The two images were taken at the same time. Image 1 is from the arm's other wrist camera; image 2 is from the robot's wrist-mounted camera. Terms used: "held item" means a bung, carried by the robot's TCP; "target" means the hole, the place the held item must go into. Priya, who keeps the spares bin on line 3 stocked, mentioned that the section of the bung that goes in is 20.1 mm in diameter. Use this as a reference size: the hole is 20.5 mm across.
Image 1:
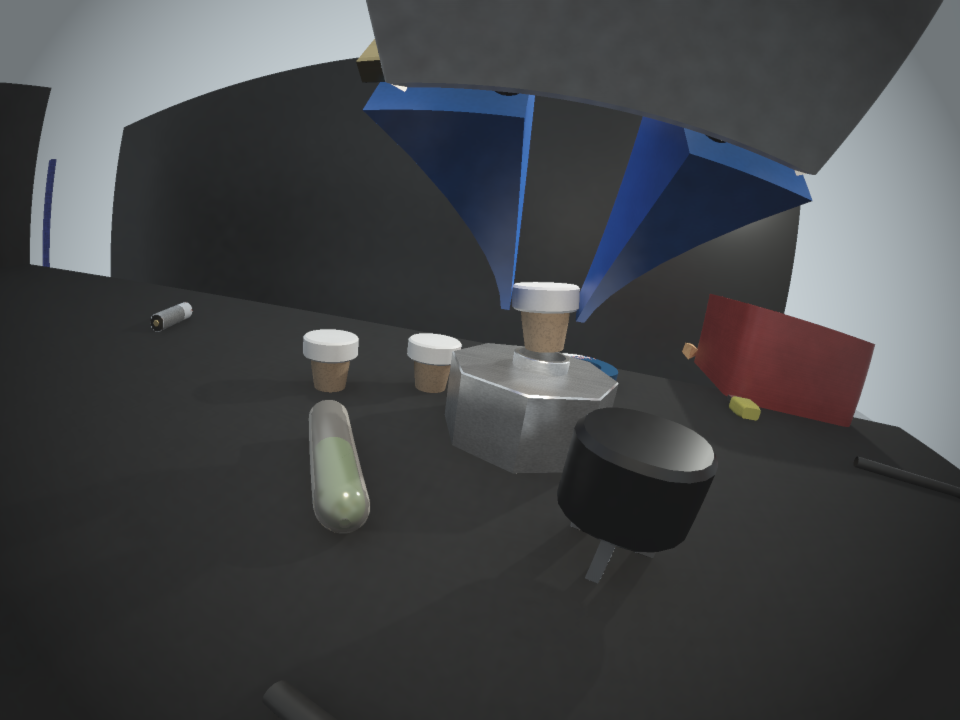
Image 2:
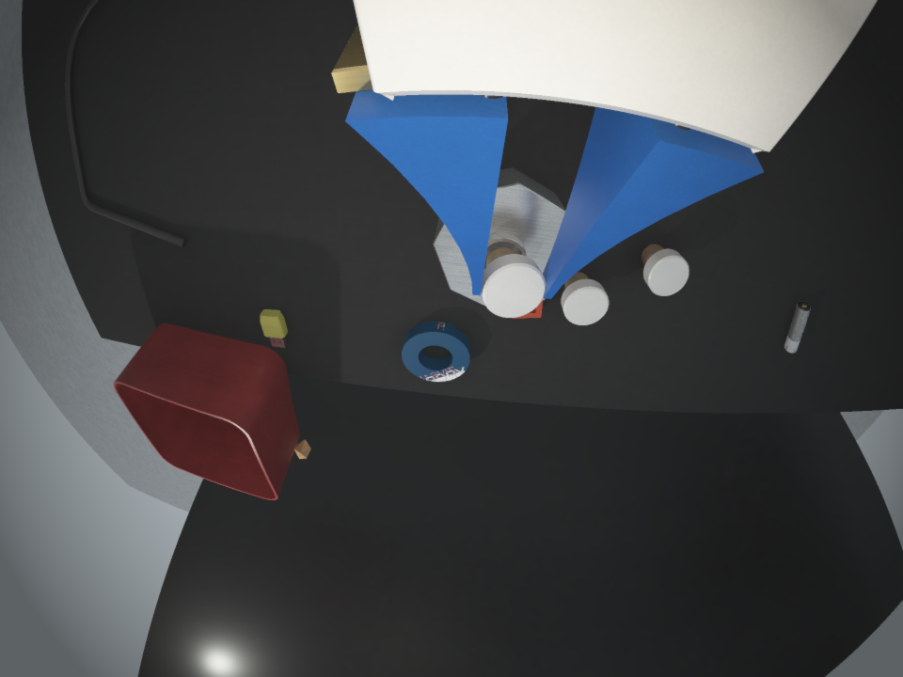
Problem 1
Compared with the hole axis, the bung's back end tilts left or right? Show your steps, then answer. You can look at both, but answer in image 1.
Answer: Leading end at (544, 347)
20 mm back along its center line: (545, 301)
If it were straight, that would be at (552, 301)
The difference has a component of 6.7 px left
At about 2.4 px/mm, that's 6.7 / 2.4 = 2.8 mm
Its back end leans asin(2.8 / 20) = 8° that way, so its leading end points right
So: Left
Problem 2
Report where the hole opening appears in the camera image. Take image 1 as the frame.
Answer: (542, 354)
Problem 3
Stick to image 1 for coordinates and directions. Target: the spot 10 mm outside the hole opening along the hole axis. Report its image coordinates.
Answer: (546, 331)
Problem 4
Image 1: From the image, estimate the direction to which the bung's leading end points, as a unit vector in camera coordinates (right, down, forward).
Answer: [0.00, 0.97, 0.26]
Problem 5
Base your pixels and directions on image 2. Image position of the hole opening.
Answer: (502, 260)
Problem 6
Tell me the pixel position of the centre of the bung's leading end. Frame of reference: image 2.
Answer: (502, 262)
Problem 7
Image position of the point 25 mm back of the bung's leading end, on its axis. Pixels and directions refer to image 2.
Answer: (514, 290)
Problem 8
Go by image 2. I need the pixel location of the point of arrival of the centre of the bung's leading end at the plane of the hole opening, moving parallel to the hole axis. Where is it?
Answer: (502, 260)
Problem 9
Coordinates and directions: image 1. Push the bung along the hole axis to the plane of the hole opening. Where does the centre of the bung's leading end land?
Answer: (542, 354)
